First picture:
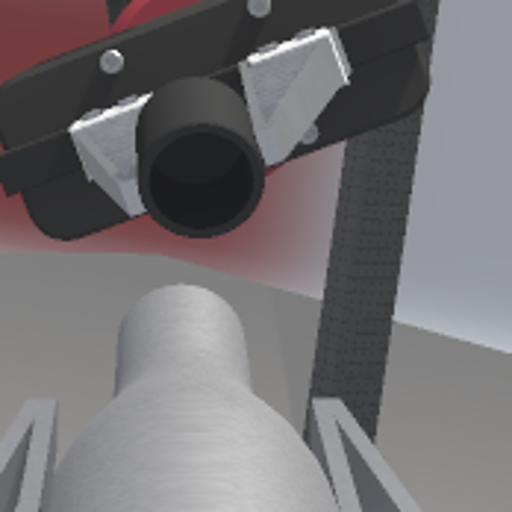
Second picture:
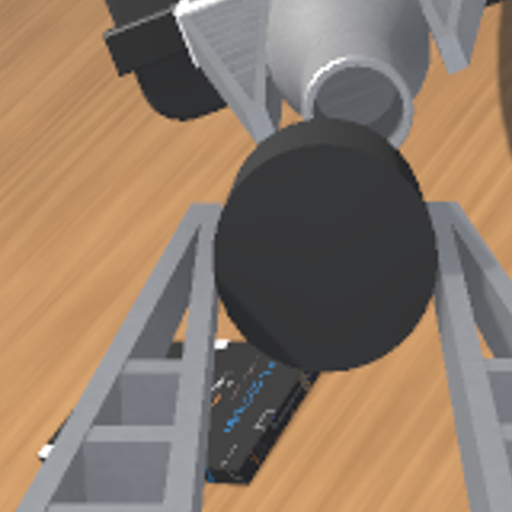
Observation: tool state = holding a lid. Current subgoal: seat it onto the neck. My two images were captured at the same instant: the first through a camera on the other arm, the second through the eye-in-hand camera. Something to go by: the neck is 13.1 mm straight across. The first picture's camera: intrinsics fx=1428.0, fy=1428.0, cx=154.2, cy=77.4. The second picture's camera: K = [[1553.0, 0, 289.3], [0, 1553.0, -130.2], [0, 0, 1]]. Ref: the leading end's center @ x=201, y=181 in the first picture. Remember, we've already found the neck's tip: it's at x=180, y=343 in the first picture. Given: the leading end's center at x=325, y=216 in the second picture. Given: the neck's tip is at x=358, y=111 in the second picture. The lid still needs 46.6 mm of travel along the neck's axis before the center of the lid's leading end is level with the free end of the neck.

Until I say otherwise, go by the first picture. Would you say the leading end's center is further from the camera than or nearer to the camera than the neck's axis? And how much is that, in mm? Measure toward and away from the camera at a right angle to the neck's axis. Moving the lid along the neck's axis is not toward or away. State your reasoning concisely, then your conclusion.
The first picture: leading end at x=201, y=181, neck at x=180, y=343
The second picture: leading end at x=325, y=216, neck at x=358, y=111
Let g be the gap along the axis, d the offset away from the first picture's camera, and s the offset to the right in the first picture
s ≈ 3.8 mm
In the first picture it looks 21.3 mm out along the axis: 0.39 g - 0.92 d + 0.03 s = 21.3
In the second picture it looks 8.5 mm out along the axis: 0.23 g + 0.96 d + 0.14 s = 8.5
Solving: g = 47.2 mm, d = -3.0 mm
Answer: 3.0 mm nearer

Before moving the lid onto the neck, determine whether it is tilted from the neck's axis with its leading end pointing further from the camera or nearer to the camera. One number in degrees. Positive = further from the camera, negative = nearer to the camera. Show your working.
Leading end at x=201, y=181
10 mm back along its center line: x=197, y=152
If it were straight, that would be at x=199, y=160
The difference has a component of 8.4 px nearer to the camera
At about 6.85 px/mm, that's 8.4 / 6.85 = 1.2 mm
Its back end leans asin(1.2 / 10) = 7° that way, so its leading end points further from the camera
Answer: 7
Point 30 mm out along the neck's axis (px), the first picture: x=176, y=246
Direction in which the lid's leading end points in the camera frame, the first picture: [0.03, 0.33, -0.94]
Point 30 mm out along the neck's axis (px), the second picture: x=369, y=182
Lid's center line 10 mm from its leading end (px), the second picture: x=325, y=238
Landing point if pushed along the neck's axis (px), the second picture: x=319, y=96
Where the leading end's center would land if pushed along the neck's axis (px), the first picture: x=215, y=313

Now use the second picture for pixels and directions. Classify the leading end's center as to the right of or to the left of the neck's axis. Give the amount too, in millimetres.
4.5 mm left

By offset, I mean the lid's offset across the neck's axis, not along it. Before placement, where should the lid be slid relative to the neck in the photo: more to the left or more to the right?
It should be slid more to the right.
